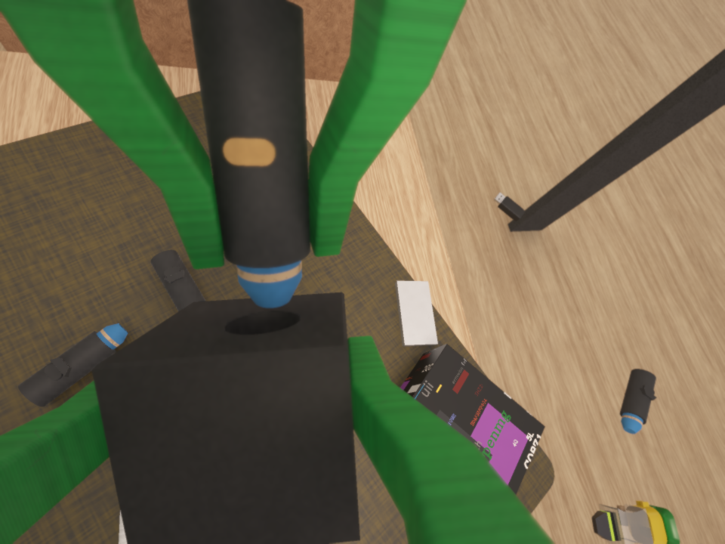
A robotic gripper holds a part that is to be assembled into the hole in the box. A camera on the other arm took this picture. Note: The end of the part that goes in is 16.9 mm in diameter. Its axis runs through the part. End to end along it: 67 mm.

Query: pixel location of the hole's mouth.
(263, 321)
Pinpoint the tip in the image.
(272, 298)
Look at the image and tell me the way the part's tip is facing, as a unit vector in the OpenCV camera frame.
[-0.04, 0.90, 0.44]
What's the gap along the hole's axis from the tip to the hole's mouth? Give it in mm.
4 mm
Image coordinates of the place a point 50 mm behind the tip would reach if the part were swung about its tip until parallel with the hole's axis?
(253, 109)
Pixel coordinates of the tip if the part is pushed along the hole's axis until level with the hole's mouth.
(274, 313)
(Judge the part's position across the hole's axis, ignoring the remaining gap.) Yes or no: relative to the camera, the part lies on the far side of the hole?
Yes
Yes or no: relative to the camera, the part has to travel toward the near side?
Yes
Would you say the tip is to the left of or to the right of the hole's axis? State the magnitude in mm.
Right, 3 mm
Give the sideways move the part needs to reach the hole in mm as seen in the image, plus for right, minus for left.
-3 mm
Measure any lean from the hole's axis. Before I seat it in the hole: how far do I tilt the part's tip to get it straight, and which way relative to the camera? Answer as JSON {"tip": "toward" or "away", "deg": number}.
{"tip": "toward", "deg": 16}
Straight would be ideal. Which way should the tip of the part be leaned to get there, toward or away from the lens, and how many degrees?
Toward the lens, 16°
